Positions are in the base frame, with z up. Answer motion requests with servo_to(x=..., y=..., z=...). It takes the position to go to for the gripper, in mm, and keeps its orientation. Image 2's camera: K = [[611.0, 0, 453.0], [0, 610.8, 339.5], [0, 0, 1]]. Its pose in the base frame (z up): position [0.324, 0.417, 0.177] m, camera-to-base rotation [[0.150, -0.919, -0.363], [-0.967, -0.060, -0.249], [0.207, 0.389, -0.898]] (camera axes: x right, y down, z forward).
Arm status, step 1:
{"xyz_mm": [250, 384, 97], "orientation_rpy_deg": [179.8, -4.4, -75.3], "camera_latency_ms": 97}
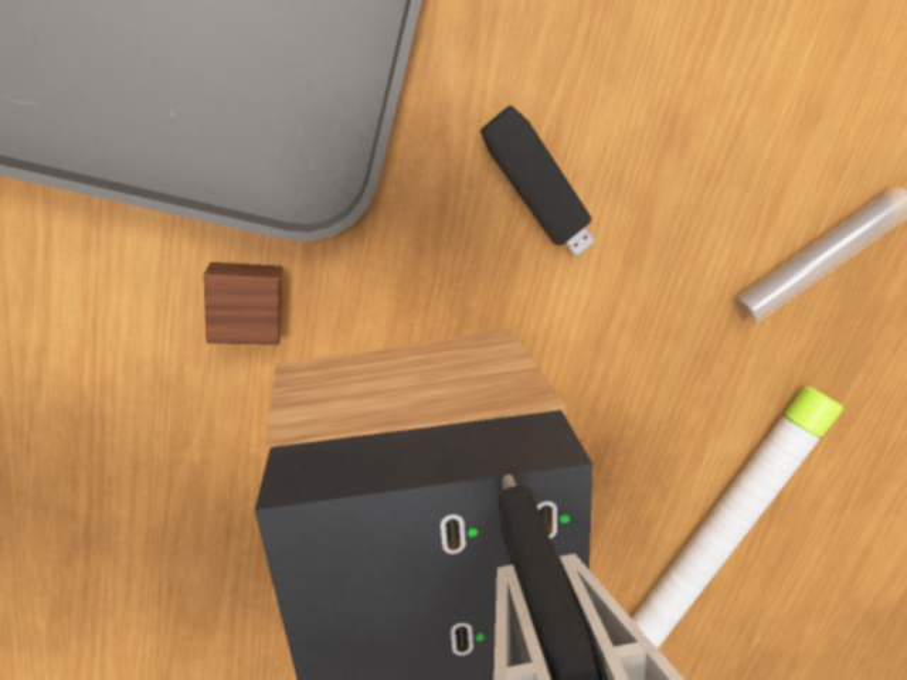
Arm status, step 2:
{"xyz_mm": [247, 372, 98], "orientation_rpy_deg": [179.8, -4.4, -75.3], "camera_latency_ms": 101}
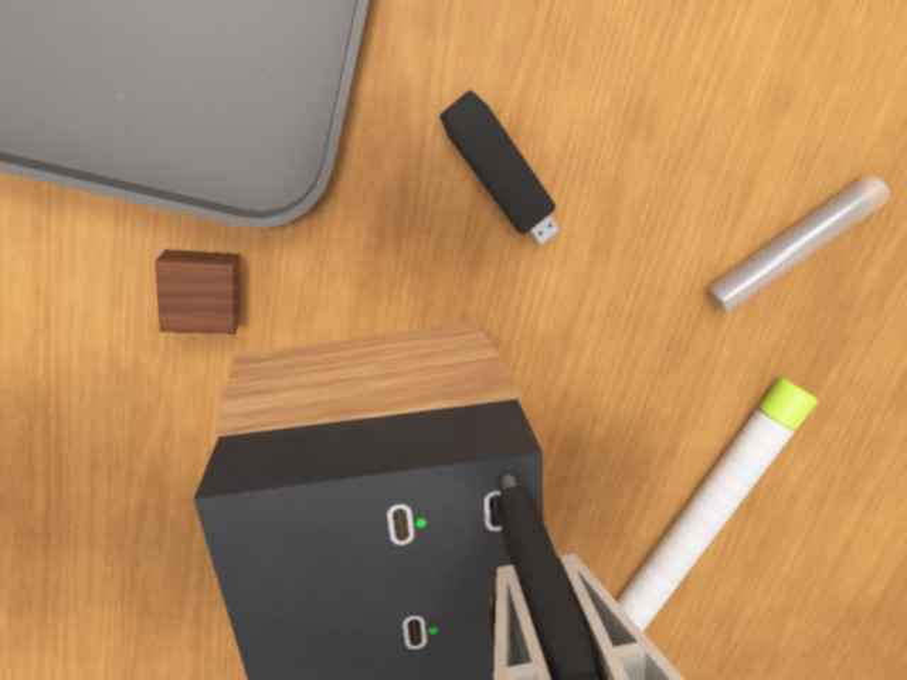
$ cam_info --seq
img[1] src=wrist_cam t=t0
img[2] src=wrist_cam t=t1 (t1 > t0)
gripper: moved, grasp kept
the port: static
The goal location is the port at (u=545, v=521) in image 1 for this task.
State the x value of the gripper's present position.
247
